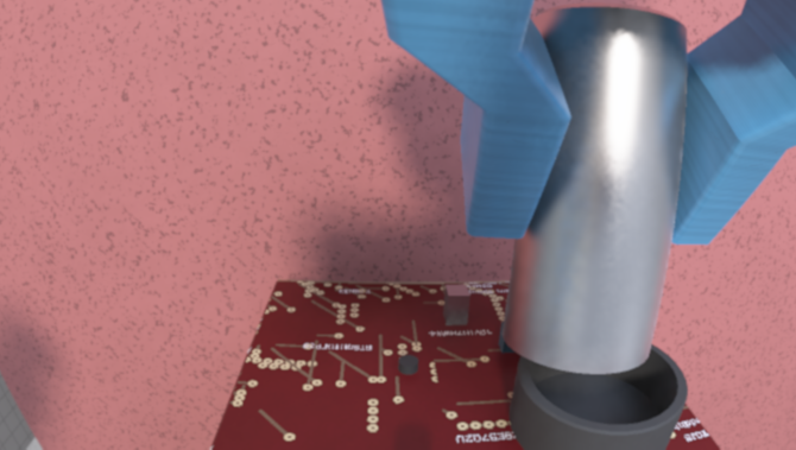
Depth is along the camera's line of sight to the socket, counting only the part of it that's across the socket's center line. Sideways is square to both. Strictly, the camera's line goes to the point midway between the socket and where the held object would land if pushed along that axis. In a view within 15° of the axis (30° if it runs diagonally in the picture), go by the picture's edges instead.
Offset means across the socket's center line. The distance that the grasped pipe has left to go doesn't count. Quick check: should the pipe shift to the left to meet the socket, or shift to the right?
It should shift to the right.

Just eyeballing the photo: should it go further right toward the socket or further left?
It should go further right.

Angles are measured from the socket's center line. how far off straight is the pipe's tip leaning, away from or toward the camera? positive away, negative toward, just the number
-10°

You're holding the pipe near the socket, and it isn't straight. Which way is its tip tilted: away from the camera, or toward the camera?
toward

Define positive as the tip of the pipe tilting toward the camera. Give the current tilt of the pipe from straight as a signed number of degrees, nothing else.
10

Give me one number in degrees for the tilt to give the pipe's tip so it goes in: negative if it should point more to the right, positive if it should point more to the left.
+2°

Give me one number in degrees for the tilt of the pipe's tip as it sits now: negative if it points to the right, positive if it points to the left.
-2°

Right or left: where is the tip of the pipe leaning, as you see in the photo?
right

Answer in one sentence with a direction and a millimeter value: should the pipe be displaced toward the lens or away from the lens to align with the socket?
It should be displaced 1.4 mm toward the lens.

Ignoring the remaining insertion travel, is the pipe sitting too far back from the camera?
Yes.

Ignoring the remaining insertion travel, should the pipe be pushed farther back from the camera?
No.
